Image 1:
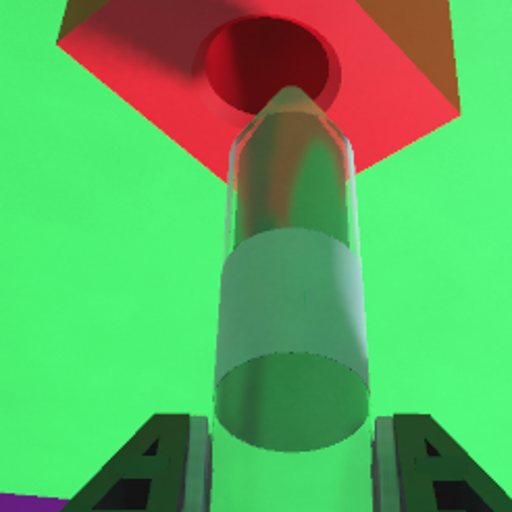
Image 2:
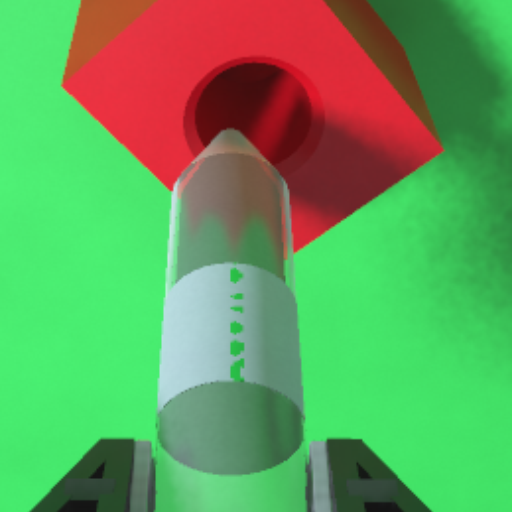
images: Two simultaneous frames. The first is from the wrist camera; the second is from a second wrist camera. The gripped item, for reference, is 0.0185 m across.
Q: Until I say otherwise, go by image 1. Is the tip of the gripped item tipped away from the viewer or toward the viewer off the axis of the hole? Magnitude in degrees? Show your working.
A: Tip at [291, 98]
50 mm back along its center line: [291, 326]
If it were straight, that would be at [280, 352]
The difference has a component of 24.3 px toward the viewer
At about 4.67 px/mm, that's 24.3 / 4.67 = 5.2 mm
Its back end leans asin(5.2 / 50) = 6° that way, so its tip points away from the viewer
Final answer: away, 6°
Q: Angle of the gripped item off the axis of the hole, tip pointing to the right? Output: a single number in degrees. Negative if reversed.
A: -1
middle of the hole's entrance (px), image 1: [266, 76]
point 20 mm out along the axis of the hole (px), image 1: [260, 162]
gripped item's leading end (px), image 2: [230, 140]
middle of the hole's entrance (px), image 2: [253, 123]
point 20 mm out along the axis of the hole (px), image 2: [259, 183]
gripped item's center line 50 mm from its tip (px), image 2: [230, 356]
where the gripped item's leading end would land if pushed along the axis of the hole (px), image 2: [229, 124]
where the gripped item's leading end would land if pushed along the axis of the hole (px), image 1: [292, 76]
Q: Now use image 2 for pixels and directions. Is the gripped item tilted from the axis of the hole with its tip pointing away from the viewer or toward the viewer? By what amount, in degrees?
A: toward, 6°
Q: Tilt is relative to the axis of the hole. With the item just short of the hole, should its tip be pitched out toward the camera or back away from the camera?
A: Back away from the camera
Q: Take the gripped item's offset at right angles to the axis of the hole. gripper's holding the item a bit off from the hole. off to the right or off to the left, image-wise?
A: to the left
